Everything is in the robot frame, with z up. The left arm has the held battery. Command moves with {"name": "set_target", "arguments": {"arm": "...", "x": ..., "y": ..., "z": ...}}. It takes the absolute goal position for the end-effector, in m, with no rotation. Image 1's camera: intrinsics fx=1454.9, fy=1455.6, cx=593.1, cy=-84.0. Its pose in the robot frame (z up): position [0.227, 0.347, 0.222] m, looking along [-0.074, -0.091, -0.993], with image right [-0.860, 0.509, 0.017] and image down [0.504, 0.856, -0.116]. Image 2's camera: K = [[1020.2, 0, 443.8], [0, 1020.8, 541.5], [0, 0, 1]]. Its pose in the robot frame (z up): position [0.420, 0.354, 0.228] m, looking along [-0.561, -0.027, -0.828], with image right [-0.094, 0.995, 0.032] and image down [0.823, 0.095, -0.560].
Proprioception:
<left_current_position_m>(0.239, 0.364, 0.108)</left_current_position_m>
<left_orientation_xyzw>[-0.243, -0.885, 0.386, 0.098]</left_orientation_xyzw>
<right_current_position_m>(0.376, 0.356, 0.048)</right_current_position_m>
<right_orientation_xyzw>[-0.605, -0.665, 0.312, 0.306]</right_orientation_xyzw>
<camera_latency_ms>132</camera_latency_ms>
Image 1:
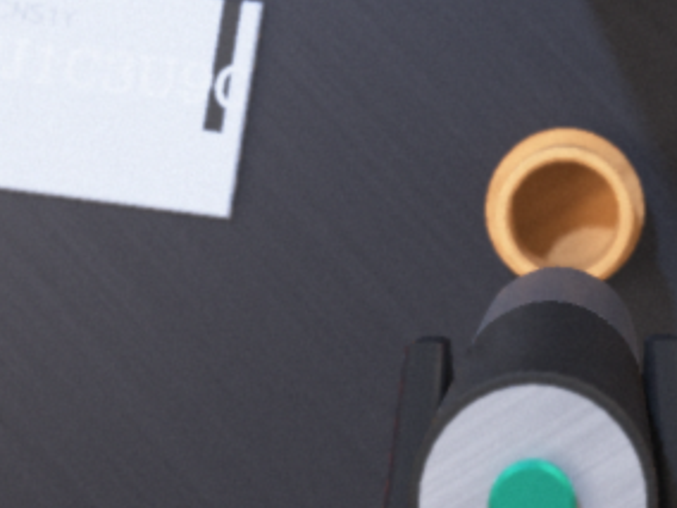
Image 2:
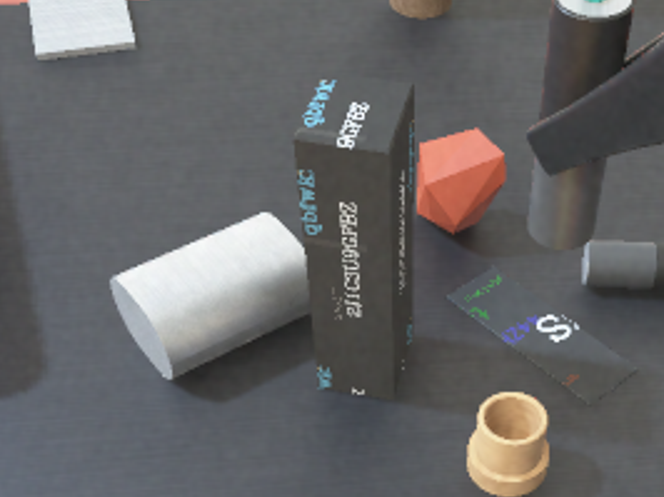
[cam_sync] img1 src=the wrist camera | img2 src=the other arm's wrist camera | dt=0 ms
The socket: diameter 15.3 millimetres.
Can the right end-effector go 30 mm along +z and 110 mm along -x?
{"name": "set_target", "arguments": {"arm": "right", "x": 0.266, "y": 0.356, "z": 0.078}}
